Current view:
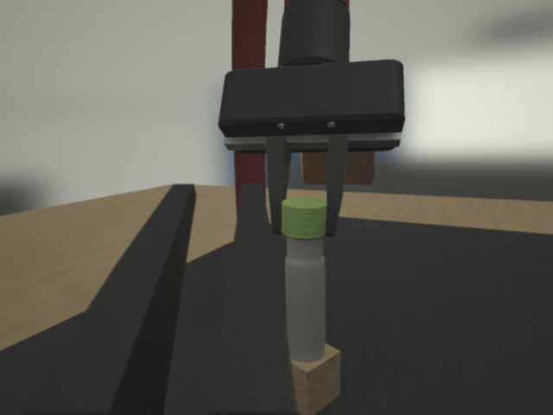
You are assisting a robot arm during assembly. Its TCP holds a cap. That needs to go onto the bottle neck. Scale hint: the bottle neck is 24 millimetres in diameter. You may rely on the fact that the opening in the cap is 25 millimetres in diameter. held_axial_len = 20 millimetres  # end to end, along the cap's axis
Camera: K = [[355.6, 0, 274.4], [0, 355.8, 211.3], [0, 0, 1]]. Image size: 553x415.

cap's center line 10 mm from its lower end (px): (303,217)
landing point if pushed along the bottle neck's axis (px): (303,234)
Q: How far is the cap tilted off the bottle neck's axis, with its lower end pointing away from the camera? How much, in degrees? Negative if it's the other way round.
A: 3
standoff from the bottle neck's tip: 2 mm
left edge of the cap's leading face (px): (281,230)
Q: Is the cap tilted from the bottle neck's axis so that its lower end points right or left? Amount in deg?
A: 3 degrees left
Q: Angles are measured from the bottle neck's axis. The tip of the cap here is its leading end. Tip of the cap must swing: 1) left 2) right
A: 2
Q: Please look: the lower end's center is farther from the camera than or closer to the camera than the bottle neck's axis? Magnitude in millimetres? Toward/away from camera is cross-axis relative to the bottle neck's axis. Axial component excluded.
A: Can't tell exactly from this view: somewhere between 2 mm closer and 9 mm farther. I'd look again from closer, or from another side.
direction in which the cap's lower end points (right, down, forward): [-0.01, 0.96, 0.27]
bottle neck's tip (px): (304,234)
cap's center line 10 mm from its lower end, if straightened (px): (303,216)
